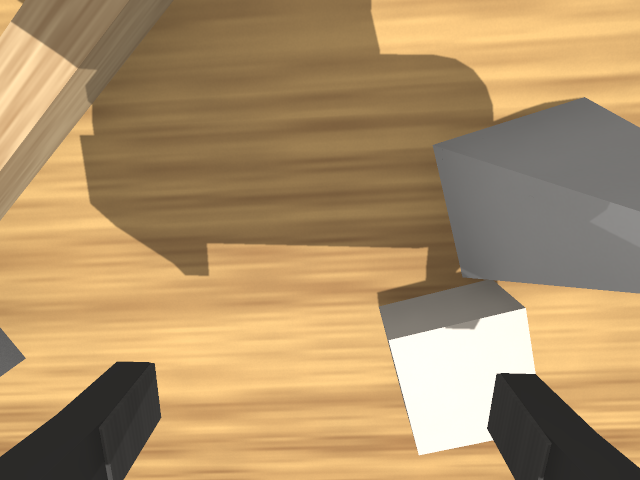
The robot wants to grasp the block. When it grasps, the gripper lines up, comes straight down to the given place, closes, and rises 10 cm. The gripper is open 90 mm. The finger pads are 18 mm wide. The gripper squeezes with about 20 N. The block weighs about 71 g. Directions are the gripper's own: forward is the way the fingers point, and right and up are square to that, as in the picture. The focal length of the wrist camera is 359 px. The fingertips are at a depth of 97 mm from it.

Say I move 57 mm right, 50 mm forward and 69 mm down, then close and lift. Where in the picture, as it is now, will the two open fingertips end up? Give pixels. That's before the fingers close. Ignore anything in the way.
(347, 449) and (547, 456)

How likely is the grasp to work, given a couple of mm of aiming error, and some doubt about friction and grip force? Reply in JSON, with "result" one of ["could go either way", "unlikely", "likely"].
{"result": "unlikely"}

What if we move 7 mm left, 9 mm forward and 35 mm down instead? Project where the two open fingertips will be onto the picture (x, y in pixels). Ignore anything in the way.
(161, 463) and (441, 474)
